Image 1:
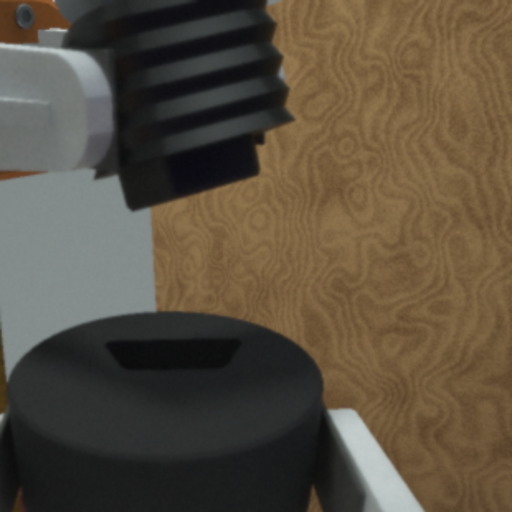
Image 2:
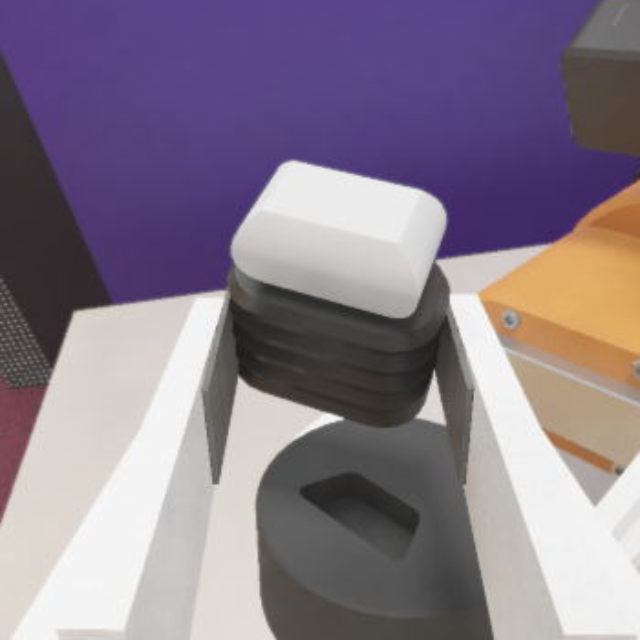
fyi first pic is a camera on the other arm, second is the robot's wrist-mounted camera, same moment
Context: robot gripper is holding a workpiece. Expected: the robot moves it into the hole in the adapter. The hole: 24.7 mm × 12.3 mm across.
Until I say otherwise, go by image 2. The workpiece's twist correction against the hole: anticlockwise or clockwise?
The twist correction is clockwise.
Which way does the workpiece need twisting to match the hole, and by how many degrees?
Clockwise, 24.3°
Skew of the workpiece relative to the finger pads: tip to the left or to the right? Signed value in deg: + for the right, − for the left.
-2.9
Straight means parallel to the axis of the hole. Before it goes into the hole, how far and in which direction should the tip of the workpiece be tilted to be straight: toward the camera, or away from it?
18.6° toward the camera
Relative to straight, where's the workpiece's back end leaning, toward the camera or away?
It's leaning toward the camera.
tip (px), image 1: (203, 191)
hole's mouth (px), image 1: (173, 353)
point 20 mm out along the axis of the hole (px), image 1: (172, 241)
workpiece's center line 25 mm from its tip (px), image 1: (163, 23)
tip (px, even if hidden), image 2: (332, 385)
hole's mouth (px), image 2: (365, 508)
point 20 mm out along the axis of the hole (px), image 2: (368, 420)
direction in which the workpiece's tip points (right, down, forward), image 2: [0.00, 0.71, 0.71]
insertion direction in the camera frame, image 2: [0.02, 0.90, 0.44]
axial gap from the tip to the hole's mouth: 26.8 mm
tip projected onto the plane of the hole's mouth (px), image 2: (331, 505)
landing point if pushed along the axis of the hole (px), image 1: (201, 343)
